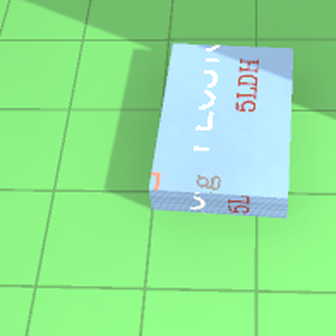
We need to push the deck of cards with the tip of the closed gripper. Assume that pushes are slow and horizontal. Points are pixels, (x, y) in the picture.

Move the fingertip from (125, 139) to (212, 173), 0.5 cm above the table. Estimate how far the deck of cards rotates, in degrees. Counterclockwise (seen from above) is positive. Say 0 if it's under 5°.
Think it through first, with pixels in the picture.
In the picture, it goes mostly right.
The center of mass is at (226, 125).
The push's line passes below the center of mass.
Pushing right, below the center of mass, turns it counterclockwise.
Answer: 30
